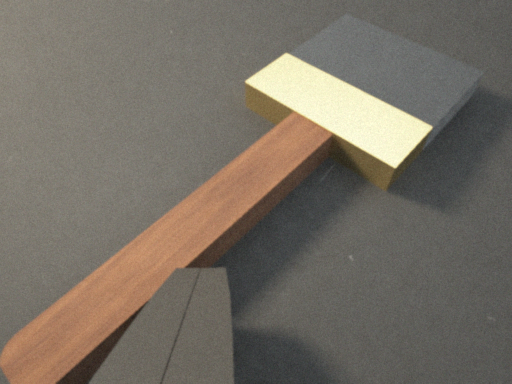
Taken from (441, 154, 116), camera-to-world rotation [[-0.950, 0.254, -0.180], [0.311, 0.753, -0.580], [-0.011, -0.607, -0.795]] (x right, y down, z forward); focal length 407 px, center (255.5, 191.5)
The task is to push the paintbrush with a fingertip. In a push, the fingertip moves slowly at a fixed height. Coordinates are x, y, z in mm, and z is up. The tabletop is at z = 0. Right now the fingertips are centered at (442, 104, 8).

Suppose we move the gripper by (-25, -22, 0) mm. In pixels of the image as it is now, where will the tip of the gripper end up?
(263, 209)

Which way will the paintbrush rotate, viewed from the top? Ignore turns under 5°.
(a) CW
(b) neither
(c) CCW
b

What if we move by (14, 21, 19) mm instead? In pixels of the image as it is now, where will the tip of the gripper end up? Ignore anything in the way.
(151, 365)
